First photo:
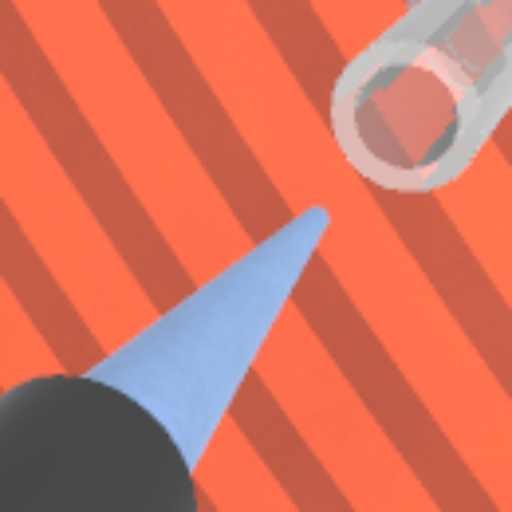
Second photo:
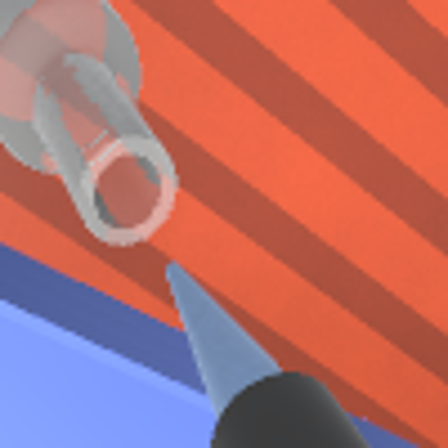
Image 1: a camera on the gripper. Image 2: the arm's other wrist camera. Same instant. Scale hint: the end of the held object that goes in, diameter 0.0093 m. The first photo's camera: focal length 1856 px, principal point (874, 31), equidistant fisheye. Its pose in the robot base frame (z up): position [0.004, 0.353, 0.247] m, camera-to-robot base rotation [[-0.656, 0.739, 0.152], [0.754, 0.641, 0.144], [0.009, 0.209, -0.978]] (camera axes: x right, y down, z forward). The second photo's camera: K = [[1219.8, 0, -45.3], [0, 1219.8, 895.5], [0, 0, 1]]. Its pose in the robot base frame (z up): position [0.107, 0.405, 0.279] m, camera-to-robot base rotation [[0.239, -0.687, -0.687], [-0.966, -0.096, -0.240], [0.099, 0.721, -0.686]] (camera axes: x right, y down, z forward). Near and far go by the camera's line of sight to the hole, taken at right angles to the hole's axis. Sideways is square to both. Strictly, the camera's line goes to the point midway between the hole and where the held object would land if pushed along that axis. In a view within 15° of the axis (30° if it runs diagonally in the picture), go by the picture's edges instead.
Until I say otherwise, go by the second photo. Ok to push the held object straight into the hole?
Yes. It's lined up and straight, so guide it straight in.
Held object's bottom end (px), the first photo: (317, 218)
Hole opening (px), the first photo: (406, 116)
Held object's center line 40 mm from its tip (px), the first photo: (123, 440)
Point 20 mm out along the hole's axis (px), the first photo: (348, 180)
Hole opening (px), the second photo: (127, 192)
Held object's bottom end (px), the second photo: (172, 269)
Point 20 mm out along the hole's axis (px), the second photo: (157, 241)
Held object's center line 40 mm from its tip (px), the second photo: (258, 409)
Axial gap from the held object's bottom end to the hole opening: 29.8 mm
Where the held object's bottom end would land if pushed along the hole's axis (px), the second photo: (126, 192)
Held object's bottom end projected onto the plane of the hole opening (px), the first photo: (408, 117)

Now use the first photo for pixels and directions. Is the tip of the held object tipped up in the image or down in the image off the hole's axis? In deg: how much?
Up, 0.3°
